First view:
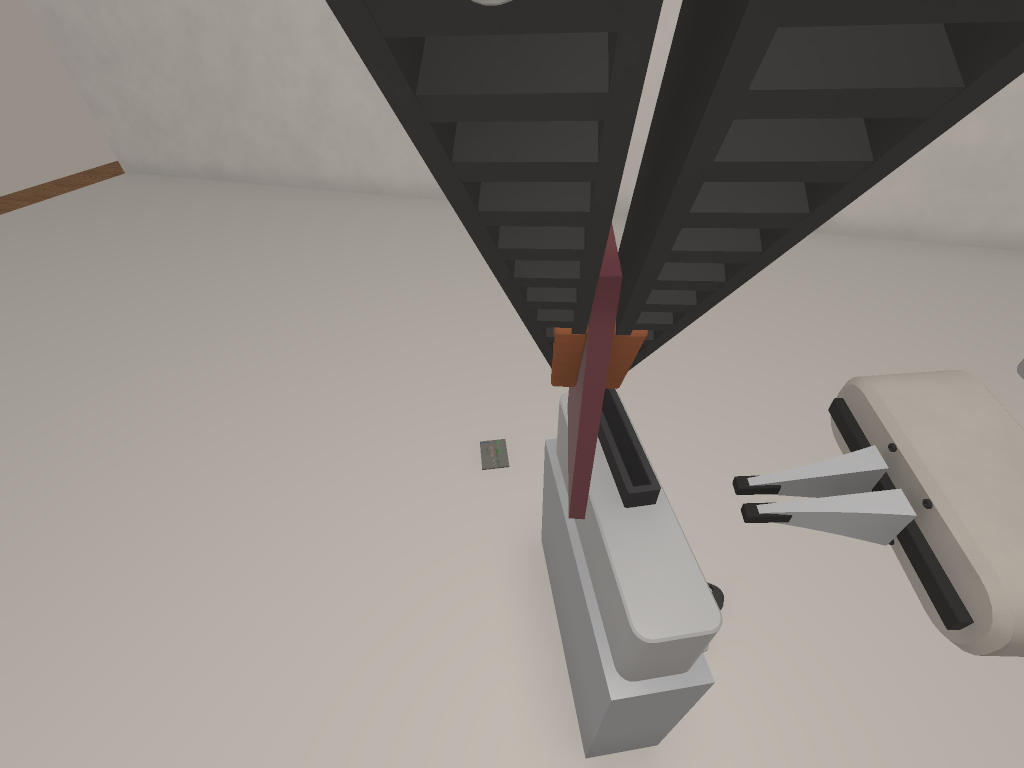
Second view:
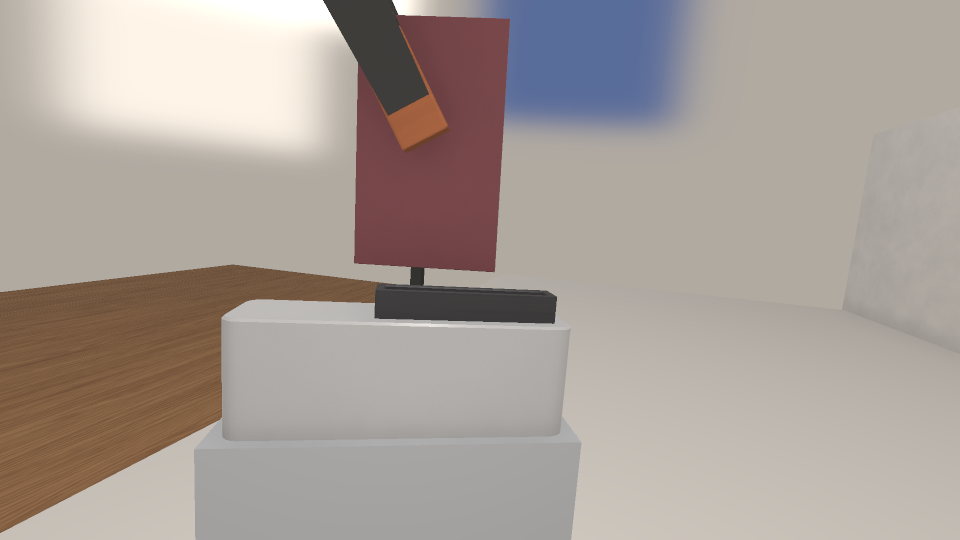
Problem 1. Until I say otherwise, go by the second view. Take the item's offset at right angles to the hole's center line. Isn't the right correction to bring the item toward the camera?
Yes
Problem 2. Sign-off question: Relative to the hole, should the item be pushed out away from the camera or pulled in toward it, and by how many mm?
In toward the camera, 22.5 mm
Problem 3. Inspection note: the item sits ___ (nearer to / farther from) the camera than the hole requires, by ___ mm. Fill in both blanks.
Farther from, 22.5 mm
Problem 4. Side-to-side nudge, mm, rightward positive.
17.2 mm
